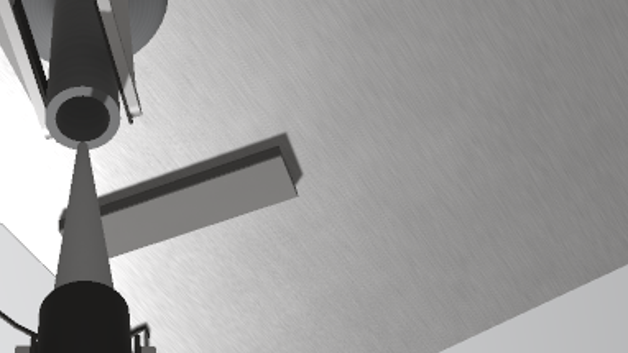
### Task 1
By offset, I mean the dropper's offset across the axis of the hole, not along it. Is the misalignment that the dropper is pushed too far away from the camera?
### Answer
Yes
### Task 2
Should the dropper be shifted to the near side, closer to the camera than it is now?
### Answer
Yes
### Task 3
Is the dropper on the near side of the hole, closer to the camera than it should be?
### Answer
No
